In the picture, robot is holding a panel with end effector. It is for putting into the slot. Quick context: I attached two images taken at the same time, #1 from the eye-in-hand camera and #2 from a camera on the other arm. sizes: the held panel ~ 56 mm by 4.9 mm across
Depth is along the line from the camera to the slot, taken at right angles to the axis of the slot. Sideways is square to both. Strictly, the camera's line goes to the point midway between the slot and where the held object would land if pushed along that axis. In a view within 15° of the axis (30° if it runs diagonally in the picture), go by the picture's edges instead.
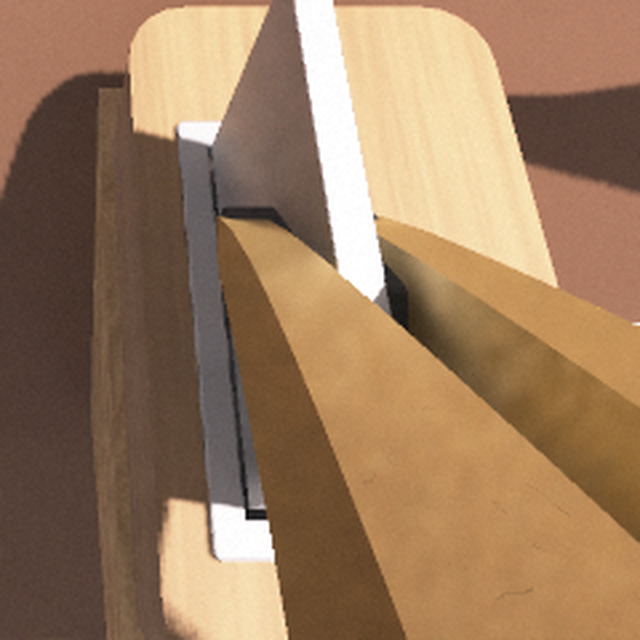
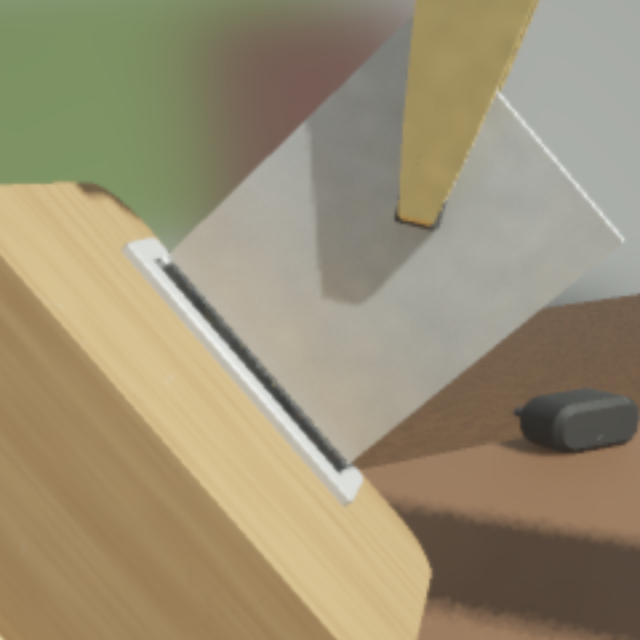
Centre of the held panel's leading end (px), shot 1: (243, 310)
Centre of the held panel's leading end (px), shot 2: (260, 358)
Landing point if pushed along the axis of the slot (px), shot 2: (252, 365)
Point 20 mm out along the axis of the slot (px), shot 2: (323, 300)
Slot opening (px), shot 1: (245, 315)
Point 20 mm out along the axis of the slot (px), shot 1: (268, 287)
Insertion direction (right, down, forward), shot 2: [-0.71, 0.61, 0.35]
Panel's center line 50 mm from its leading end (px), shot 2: (451, 188)
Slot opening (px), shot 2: (251, 364)
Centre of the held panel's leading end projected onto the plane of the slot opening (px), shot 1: (241, 313)
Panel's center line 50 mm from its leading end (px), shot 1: (311, 224)
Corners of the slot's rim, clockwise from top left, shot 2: (153, 259), (163, 257), (345, 466), (340, 475)
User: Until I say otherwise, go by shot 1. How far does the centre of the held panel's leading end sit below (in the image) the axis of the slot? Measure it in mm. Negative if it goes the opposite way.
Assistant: 0
